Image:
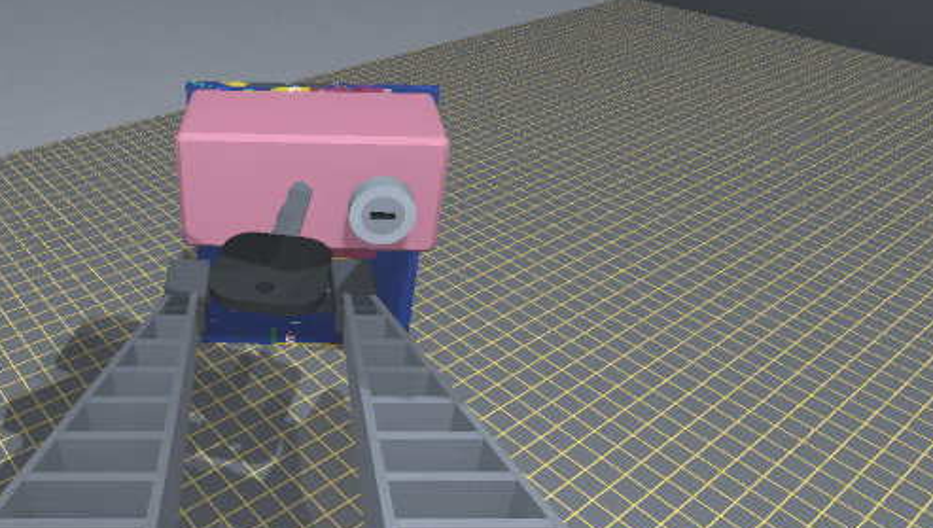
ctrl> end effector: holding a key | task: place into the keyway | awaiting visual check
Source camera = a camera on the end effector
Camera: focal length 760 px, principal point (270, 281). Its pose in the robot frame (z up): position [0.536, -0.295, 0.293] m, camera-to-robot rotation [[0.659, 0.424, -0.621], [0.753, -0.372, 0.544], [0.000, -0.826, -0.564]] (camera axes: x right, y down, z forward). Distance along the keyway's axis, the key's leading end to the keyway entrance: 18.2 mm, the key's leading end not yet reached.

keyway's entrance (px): (382, 215)
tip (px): (300, 184)
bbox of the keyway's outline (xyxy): [369, 212, 395, 219]
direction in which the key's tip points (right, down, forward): [0.20, -0.61, 0.77]
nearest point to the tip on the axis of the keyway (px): (387, 247)
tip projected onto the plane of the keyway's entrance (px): (301, 156)
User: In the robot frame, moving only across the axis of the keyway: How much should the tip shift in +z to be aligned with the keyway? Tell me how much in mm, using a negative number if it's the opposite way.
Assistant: -19.2
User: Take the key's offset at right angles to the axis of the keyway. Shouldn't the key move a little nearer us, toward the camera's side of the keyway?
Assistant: No
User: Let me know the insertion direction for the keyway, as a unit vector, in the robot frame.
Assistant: [-0.72, 0.69, 0.00]
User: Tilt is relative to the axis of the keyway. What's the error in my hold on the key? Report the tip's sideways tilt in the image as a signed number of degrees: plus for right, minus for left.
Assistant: 9°
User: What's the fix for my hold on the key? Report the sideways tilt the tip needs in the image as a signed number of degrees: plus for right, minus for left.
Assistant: -9°
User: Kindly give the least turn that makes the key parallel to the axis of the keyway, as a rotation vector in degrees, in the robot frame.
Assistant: [-3, -3, 9]
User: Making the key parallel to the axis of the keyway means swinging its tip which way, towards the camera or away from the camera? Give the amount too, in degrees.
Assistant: away, 3 degrees
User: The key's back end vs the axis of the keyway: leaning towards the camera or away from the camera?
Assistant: away
